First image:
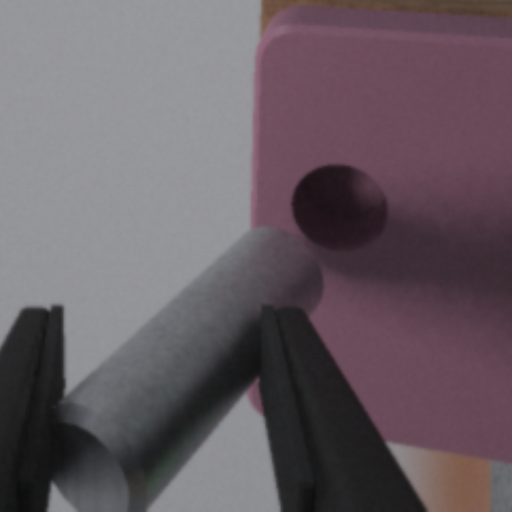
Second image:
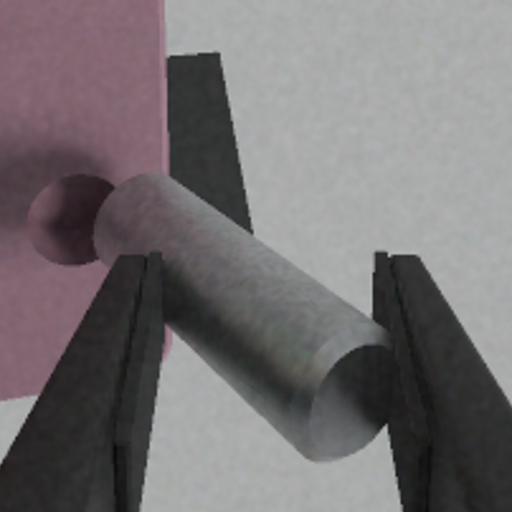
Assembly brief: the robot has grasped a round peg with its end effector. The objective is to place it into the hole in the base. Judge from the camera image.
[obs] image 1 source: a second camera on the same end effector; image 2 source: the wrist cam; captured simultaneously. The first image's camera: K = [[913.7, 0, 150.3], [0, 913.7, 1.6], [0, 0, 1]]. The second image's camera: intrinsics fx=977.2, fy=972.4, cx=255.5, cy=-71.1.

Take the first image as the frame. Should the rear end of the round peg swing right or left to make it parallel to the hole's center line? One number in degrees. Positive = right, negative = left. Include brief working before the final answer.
Tip at (282, 267)
30 mm back along its center line: (165, 389)
If it were straight, that would be at (249, 407)
The difference has a component of 88.0 px left
At about 8.95 px/mm, that's 88.0 / 8.95 = 9.8 mm
Its rear end leans asin(9.8 / 30) = 19° that way, so its tip points right
=> 19

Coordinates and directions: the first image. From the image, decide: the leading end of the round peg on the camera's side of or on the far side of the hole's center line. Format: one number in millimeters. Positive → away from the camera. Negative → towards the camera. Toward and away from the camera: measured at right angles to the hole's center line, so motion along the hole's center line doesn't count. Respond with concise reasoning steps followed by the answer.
The first image: tip at (282, 267), hole at (339, 208)
The second image: tip at (136, 219), hole at (77, 220)
Let g be the gap along the axis, d the offset away from the first image's camera, and s the offset to the right in the first image
s ≈ -6.4 mm
In the first image it looks 9.5 mm out along the axis: 0.45 g + 0.89 d + 0.04 s = 9.5
In the second image it looks 1.6 mm out along the axis: 0.47 g - 0.86 d - 0.2 s = 1.6
Solving: g = 10.8 mm, d = 5.5 mm
=> 5.5

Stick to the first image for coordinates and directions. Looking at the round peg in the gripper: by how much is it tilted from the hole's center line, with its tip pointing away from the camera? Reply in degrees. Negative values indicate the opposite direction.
-4
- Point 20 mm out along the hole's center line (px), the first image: (329, 279)
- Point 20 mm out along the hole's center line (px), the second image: (91, 299)
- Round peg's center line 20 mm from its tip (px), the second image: (216, 285)
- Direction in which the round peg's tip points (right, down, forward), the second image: [-0.56, -0.14, 0.81]
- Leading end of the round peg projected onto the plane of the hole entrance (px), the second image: (126, 183)
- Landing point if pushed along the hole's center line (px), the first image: (290, 231)

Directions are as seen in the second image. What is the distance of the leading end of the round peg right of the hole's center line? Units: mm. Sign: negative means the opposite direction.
7.8
